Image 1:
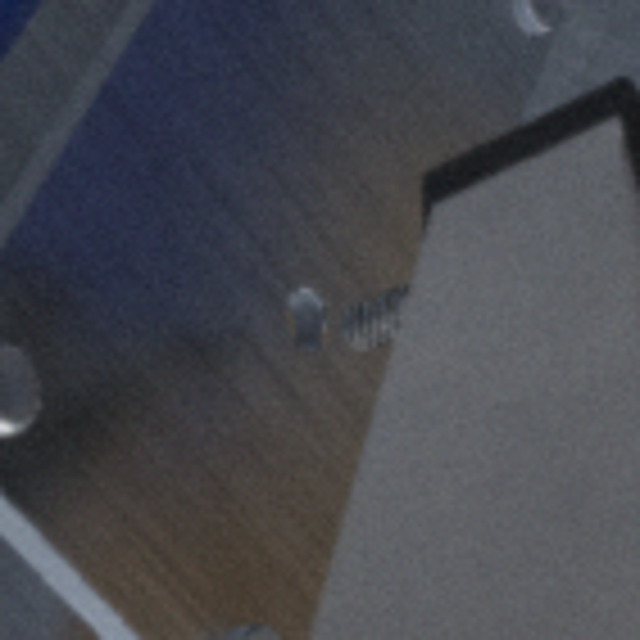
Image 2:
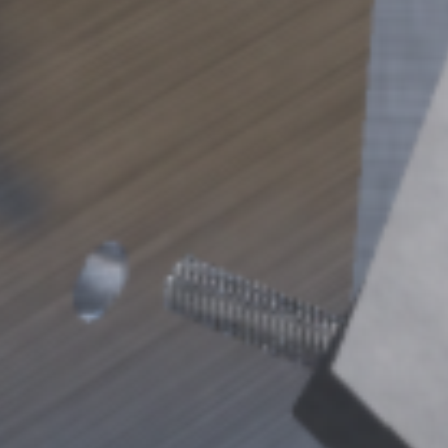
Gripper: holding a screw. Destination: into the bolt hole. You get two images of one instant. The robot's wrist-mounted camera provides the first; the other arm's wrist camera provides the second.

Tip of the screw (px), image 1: (356, 329)
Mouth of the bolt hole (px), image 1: (307, 321)
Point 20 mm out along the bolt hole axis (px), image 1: (500, 280)
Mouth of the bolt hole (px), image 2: (100, 281)
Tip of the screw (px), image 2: (177, 282)
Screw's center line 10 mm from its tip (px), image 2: (307, 336)
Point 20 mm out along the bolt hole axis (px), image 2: (331, 396)
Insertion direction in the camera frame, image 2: [-0.75, -0.46, 0.47]
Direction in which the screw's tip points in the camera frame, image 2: [-0.84, -0.42, 0.35]
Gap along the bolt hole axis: 6.6 mm
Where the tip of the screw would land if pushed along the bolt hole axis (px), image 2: (103, 245)
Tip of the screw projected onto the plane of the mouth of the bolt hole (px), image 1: (295, 342)

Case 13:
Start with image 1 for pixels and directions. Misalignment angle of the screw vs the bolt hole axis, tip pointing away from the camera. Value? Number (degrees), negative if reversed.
3

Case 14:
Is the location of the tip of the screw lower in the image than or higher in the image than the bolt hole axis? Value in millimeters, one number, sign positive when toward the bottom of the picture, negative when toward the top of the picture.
1.6

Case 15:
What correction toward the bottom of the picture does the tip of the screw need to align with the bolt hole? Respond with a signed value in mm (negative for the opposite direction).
-1.6

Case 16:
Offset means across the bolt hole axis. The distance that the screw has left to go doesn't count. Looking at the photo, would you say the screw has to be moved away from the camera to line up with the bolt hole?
Yes

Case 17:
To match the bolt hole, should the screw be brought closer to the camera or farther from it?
Farther

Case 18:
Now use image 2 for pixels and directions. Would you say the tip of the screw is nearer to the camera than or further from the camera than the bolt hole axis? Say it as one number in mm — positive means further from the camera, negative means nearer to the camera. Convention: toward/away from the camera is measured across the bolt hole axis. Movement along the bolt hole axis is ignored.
-1.6

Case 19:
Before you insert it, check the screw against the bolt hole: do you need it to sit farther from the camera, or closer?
Farther
